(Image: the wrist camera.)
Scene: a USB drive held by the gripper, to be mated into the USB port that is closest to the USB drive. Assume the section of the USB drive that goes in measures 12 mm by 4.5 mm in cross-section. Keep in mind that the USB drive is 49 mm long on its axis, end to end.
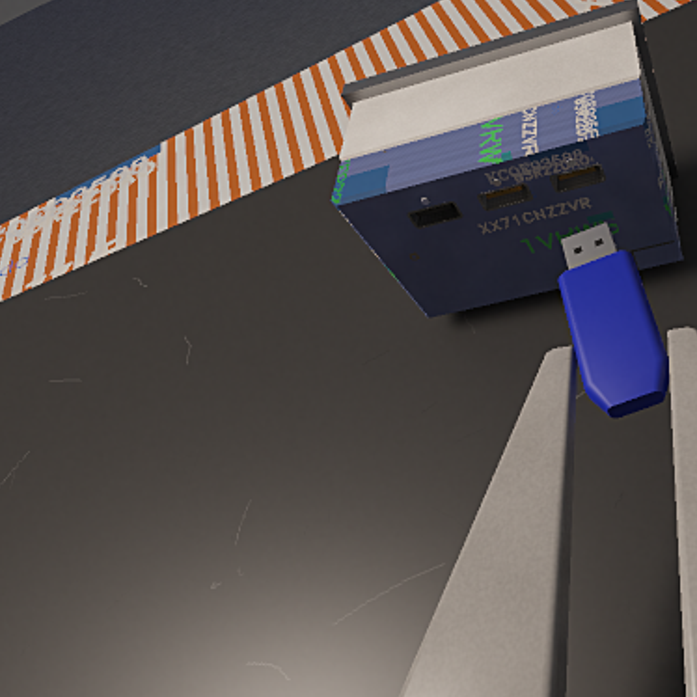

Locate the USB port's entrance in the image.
(577, 178)
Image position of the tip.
(586, 236)
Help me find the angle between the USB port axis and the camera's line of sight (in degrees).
40
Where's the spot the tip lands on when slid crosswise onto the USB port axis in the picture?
(580, 225)
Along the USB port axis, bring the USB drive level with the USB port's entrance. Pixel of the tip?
(583, 189)
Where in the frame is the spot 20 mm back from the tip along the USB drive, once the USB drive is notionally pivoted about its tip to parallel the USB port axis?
(590, 300)
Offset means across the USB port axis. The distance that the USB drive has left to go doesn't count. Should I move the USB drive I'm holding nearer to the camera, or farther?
I should move it nearer.
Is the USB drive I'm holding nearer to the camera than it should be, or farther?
It's farther than it should be.
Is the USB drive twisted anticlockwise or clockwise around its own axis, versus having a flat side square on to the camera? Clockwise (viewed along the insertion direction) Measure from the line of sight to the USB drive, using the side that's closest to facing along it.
anticlockwise
